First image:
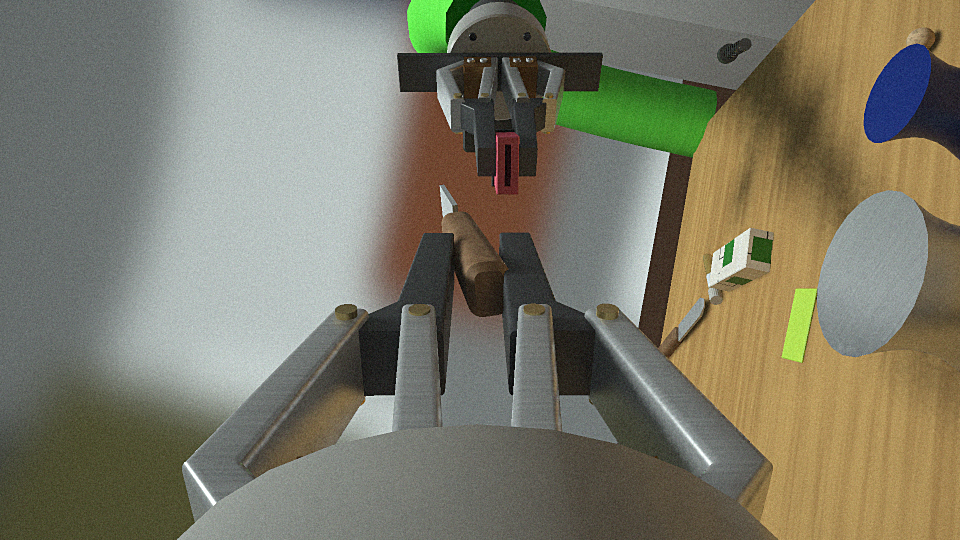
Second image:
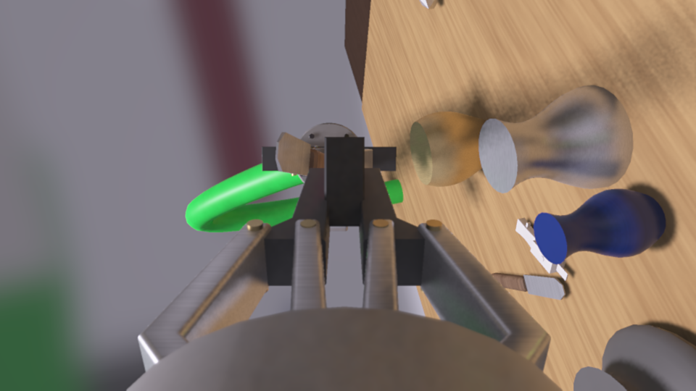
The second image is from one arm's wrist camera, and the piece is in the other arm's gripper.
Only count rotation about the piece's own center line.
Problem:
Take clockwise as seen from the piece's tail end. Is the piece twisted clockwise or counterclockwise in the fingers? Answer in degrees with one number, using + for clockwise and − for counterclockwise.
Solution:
-5.0
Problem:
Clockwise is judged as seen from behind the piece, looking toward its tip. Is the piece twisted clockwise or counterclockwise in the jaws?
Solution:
counterclockwise
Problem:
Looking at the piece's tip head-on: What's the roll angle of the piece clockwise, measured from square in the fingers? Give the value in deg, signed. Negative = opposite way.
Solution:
5.0
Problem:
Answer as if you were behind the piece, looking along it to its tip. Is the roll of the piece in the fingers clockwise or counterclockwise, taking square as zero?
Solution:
counterclockwise
